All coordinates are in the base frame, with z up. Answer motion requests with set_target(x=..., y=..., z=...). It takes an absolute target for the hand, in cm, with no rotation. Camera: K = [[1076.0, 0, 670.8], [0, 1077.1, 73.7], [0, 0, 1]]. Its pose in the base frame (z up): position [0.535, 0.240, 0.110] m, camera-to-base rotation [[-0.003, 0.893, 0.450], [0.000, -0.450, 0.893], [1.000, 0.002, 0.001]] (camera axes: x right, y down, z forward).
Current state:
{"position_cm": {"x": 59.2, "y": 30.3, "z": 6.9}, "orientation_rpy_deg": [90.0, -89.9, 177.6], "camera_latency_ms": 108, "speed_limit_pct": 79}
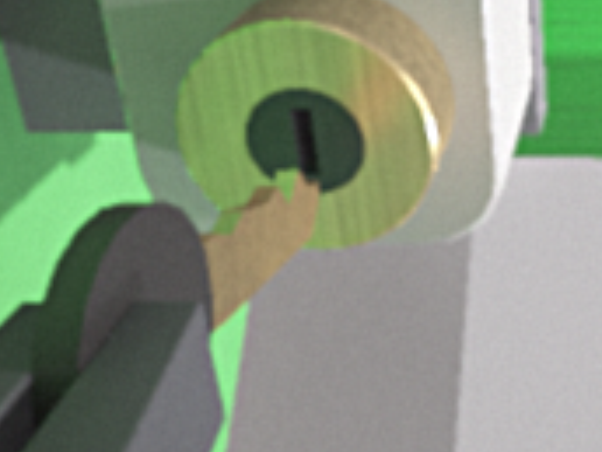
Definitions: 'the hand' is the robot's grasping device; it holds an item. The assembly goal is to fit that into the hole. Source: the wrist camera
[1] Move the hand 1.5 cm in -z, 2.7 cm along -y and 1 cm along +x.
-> set_target(x=60.2, y=27.6, z=5.4)
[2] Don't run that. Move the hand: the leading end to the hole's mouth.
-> set_target(x=59.1, y=31.2, z=6.6)
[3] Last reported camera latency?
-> 108 ms
